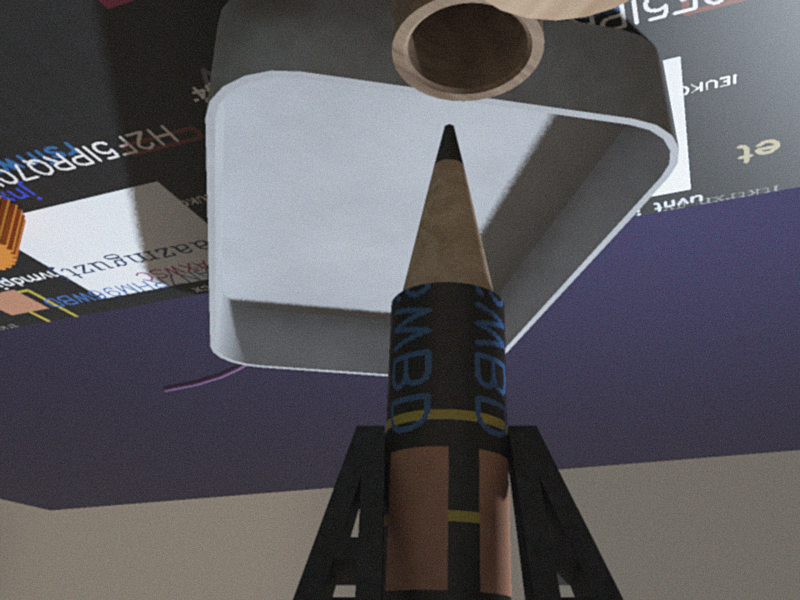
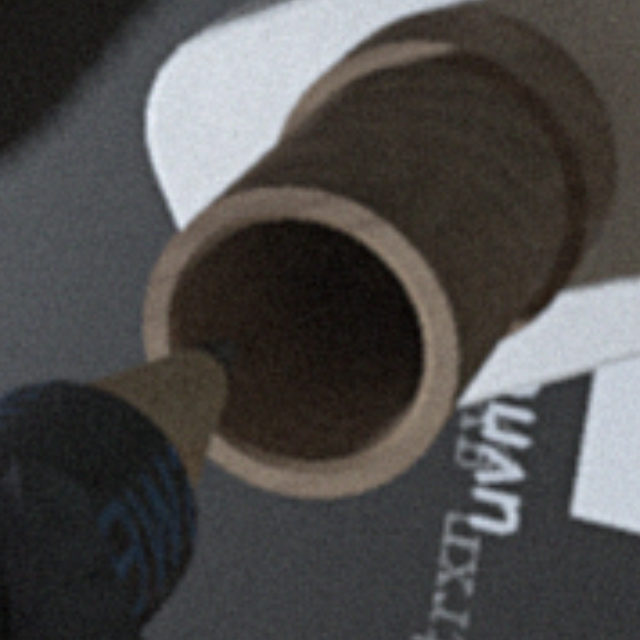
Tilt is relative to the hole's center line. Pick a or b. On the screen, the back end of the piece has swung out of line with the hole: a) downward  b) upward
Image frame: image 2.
b
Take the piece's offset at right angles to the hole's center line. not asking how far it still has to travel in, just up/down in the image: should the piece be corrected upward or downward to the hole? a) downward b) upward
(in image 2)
a
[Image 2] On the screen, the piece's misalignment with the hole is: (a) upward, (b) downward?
(a) upward
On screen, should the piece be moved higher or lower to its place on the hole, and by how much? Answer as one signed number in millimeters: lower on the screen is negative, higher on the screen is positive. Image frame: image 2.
-5 mm
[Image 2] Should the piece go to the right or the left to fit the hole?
It should go to the right.
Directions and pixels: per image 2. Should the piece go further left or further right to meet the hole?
right
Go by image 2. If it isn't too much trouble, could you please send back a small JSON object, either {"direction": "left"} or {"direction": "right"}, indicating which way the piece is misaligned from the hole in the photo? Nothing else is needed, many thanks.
{"direction": "left"}
